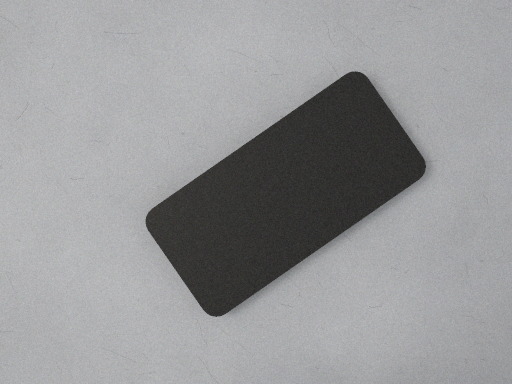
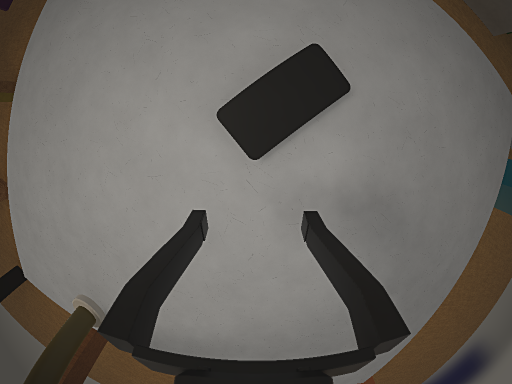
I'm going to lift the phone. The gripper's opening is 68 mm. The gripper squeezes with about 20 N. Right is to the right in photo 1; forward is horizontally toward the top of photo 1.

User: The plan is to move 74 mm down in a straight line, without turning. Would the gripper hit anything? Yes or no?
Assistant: No
